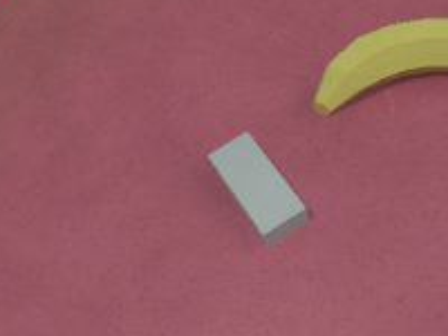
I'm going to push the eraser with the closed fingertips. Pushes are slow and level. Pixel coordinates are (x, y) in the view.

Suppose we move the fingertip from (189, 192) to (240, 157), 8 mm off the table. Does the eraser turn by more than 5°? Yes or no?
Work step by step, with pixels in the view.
In the view, it goes mostly right.
The center of mass is at (257, 187).
The push's line passes above the center of mass.
Pushing right, above the center of mass, turns it clockwise.
Answer: Yes
